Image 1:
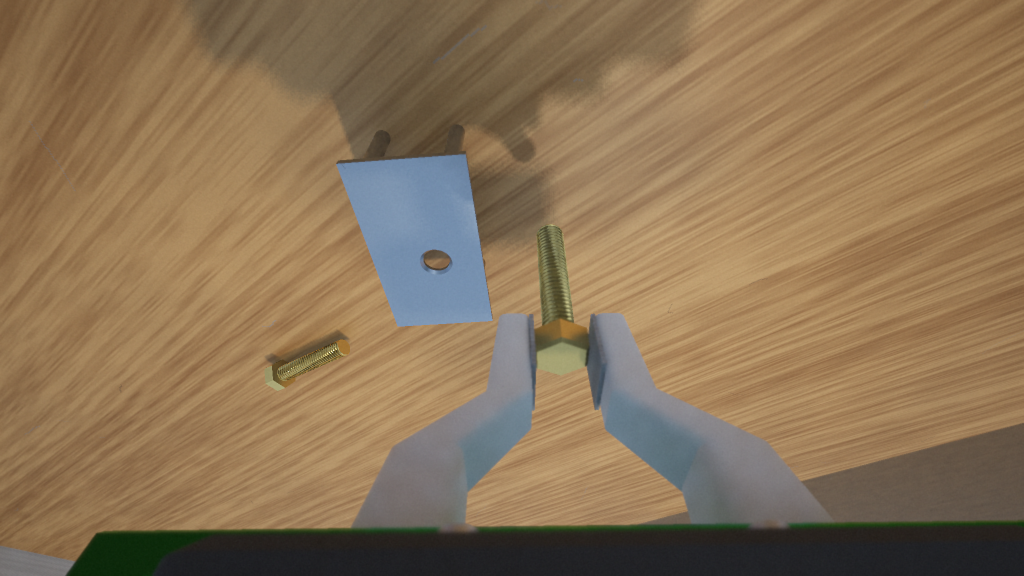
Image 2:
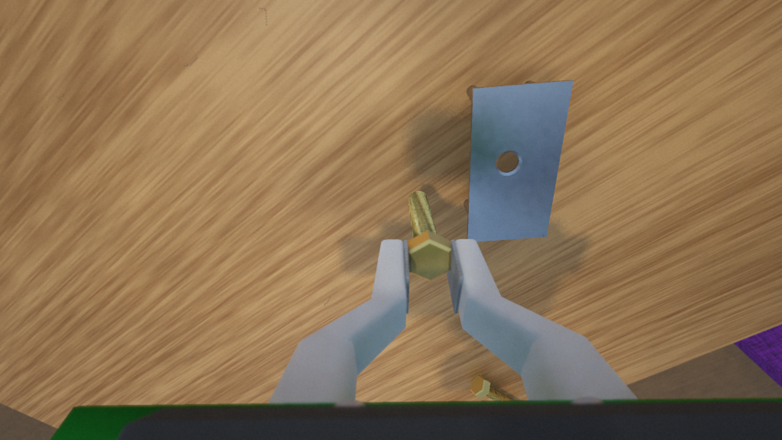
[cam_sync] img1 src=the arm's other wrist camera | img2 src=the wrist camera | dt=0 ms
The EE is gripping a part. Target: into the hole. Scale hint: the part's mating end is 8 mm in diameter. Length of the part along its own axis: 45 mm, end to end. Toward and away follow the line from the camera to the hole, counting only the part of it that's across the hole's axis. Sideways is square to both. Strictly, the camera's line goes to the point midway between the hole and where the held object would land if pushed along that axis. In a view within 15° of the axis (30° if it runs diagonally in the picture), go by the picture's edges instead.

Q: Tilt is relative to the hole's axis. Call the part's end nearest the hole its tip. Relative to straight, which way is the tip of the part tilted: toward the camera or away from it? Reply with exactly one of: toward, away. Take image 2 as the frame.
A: away
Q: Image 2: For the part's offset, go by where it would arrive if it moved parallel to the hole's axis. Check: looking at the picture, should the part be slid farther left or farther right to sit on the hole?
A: Farther right
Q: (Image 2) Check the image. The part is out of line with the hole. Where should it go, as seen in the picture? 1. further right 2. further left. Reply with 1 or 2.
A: 1
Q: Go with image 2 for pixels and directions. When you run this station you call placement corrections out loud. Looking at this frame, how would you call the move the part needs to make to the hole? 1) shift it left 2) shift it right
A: 2
